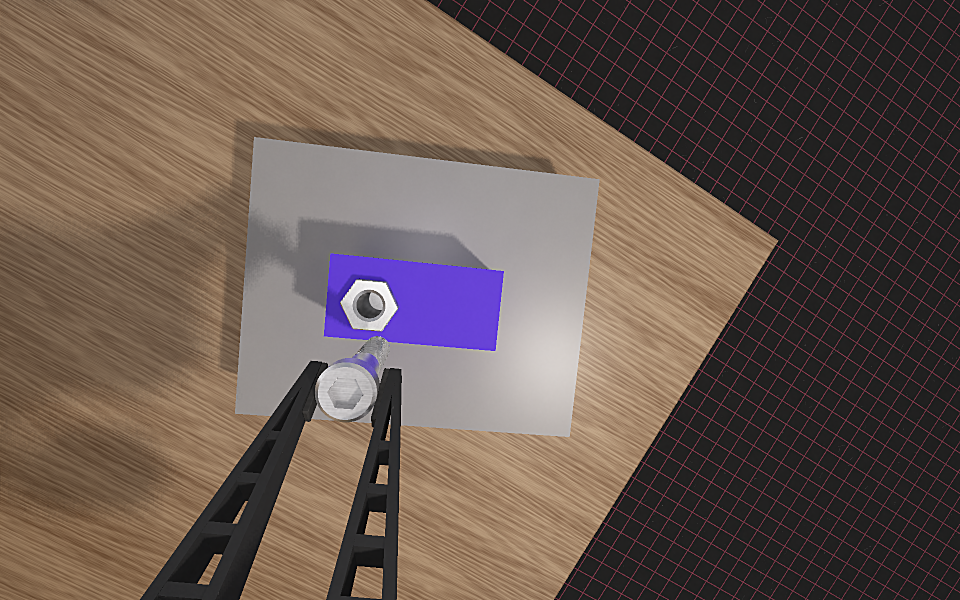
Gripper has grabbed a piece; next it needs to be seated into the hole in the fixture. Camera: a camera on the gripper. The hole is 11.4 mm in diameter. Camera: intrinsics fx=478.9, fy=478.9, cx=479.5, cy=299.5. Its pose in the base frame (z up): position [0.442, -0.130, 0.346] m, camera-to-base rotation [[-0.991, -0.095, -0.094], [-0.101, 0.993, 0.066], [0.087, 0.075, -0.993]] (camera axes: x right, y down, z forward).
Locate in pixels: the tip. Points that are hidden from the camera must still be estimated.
(377, 348)
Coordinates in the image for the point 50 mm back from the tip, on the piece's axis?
(355, 379)
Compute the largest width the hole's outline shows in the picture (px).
27 px
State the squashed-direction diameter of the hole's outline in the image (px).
26 px
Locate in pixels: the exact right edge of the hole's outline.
(382, 305)
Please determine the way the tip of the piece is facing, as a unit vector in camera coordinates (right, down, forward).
[-0.09, -0.07, 0.99]
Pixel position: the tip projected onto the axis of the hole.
(359, 311)
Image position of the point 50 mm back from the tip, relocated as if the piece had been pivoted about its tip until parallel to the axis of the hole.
(355, 379)
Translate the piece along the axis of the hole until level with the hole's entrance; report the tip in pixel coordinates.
(384, 338)
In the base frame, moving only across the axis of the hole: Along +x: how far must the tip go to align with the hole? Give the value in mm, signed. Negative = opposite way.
8
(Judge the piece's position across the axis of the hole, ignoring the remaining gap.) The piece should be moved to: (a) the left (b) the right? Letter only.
a
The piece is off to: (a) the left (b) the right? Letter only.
b
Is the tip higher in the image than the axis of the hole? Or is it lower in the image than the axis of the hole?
lower
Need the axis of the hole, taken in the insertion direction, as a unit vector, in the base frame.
[0.00, 0.00, -1.00]
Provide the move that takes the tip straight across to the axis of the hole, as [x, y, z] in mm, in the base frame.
[7.8, -13.8, 0.0]
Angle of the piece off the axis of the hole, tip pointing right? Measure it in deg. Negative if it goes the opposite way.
0
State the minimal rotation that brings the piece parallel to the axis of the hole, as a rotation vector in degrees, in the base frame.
[0, 0, 0]
